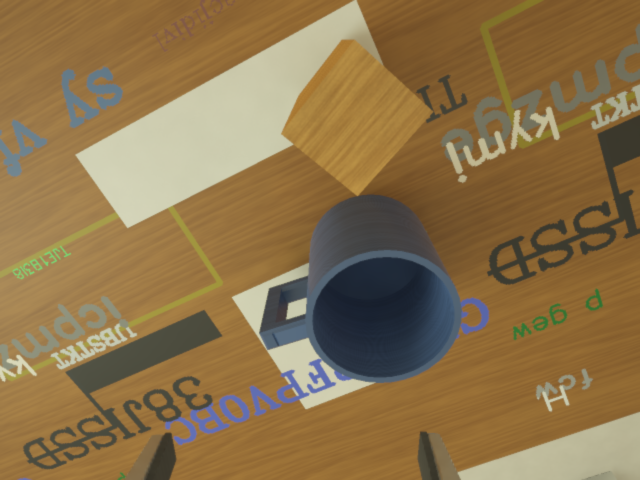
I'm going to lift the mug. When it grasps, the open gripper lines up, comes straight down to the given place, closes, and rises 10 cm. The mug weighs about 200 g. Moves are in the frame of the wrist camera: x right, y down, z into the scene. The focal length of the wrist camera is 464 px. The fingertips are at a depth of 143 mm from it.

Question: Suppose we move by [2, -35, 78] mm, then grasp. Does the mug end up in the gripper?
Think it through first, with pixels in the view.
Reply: Open fingertips: [229, 299] and [387, 298]
Their height above the table: 86 mm
Way in: clear.
Between the pads: nothing. They close 3 mm short of it.
Answer: No

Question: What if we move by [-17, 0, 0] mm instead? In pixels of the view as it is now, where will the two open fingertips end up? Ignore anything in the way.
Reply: [119, 445] and [362, 444]

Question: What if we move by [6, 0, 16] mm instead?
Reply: [208, 424] and [427, 423]

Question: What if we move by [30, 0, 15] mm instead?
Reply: [277, 425] and [497, 424]
